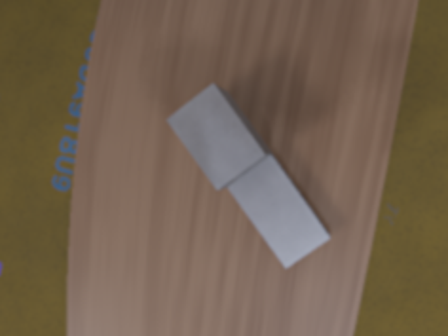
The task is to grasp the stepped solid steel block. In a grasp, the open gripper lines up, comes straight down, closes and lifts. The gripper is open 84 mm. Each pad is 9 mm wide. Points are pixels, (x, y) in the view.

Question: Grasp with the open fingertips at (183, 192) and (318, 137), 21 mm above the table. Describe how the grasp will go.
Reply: It's held firmly, and lifts cleanly.
